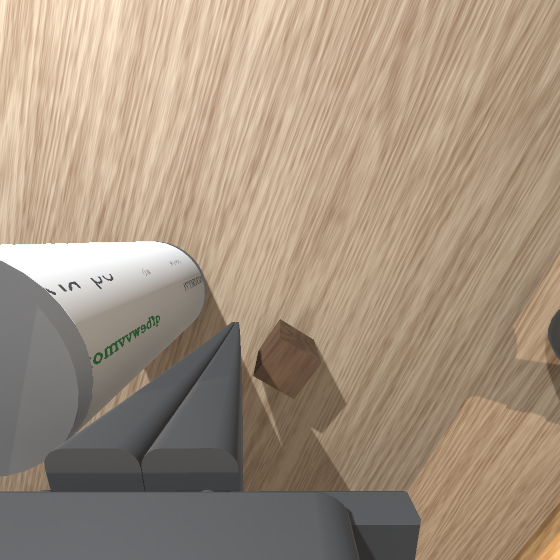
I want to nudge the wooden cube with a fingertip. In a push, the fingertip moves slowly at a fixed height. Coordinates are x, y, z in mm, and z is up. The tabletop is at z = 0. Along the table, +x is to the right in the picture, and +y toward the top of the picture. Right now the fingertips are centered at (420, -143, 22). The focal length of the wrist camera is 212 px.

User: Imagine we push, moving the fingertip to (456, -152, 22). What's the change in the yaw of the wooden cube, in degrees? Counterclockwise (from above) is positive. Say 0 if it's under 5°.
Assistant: -19

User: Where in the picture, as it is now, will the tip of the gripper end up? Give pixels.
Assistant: (286, 345)

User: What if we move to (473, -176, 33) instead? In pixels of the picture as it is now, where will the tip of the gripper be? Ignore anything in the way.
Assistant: (310, 383)
